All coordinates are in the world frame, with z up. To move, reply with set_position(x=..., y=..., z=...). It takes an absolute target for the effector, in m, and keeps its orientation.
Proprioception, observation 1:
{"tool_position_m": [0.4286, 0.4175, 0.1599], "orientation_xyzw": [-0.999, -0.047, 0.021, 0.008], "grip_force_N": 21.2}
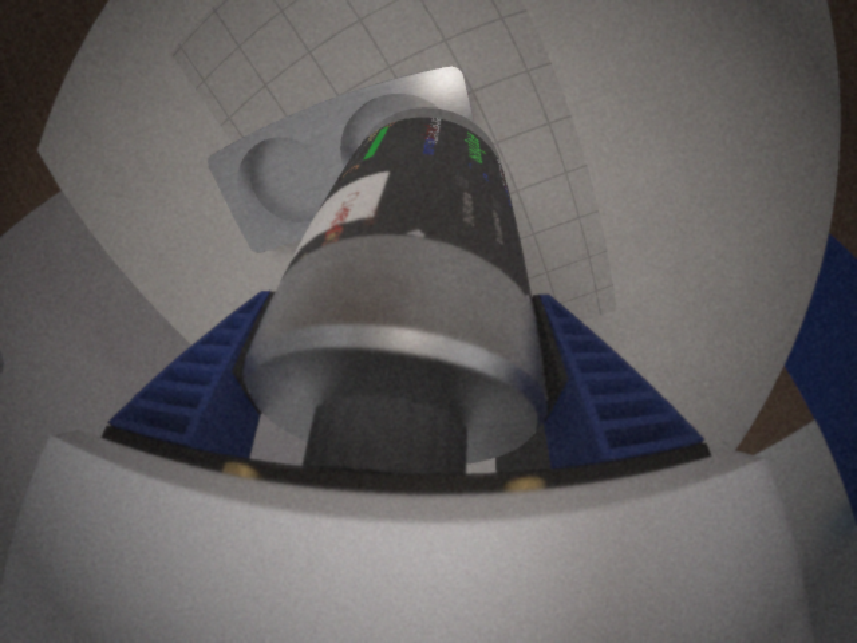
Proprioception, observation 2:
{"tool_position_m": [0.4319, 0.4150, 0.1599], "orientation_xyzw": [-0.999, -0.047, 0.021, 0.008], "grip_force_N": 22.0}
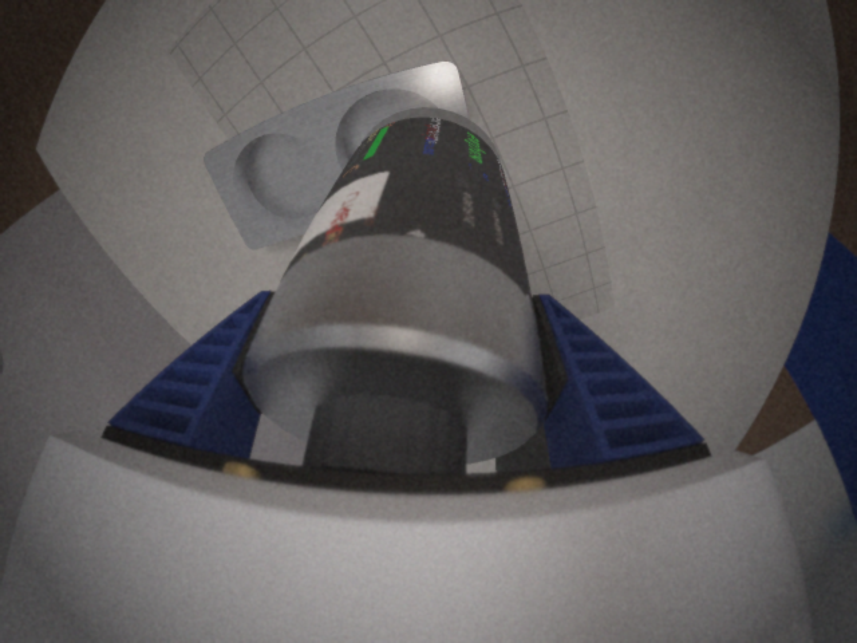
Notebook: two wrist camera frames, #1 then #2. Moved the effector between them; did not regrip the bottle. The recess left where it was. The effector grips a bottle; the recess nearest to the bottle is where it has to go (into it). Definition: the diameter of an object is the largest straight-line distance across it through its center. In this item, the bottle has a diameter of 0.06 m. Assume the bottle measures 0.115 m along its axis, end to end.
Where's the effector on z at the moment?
0.1599 m
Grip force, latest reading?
22.0 N
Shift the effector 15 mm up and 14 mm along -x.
set_position(x=0.4179, y=0.4150, z=0.1749)
